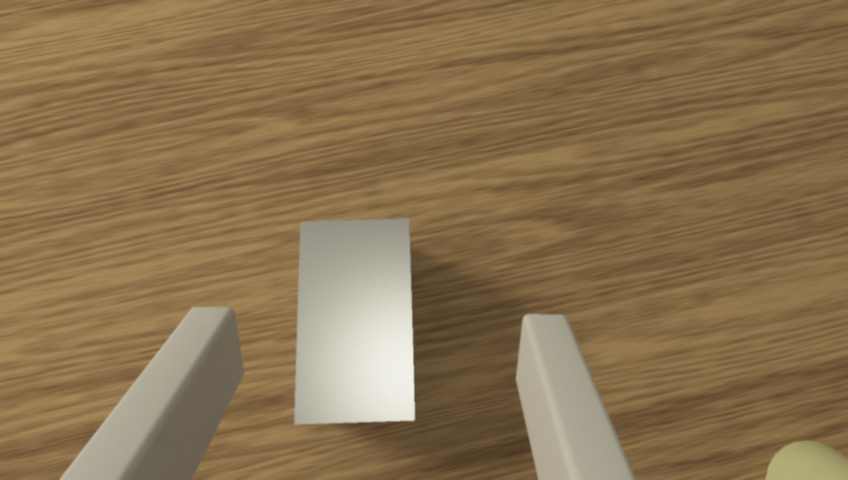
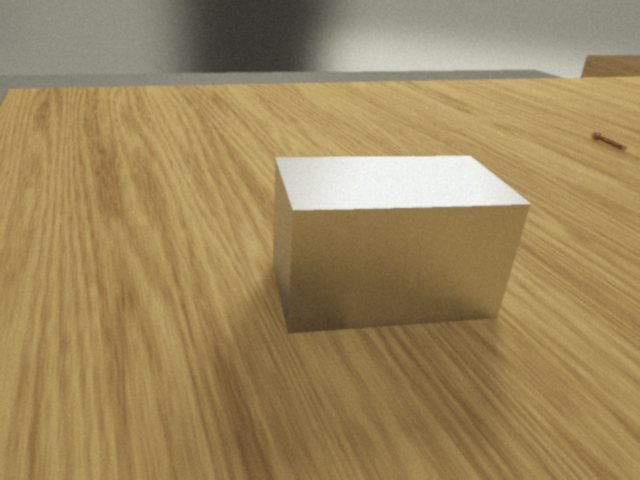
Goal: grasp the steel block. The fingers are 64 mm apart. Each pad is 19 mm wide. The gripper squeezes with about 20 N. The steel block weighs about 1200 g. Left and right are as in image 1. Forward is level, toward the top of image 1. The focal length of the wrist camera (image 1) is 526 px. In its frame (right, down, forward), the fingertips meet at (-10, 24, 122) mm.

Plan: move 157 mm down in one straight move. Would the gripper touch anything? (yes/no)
yes

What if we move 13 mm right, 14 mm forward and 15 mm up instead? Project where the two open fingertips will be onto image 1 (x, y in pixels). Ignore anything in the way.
(287, 267) and (591, 274)
